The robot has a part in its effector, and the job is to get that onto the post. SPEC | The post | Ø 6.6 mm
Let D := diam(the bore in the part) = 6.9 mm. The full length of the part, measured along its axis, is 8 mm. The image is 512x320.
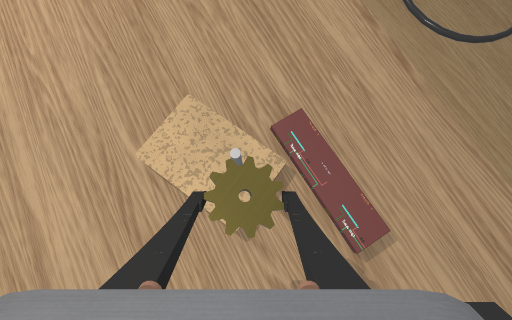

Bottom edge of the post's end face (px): (235, 158)

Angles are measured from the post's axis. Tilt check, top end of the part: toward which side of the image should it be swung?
Left

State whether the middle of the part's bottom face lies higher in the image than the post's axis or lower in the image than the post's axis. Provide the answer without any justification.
Lower
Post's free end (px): (235, 153)
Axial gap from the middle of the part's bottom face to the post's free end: 6.8 mm
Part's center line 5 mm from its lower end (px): (244, 196)
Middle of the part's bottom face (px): (244, 197)
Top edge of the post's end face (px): (235, 148)
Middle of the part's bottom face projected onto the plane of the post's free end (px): (244, 198)
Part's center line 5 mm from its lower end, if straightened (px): (243, 196)
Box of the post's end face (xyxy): [229, 148, 240, 158]
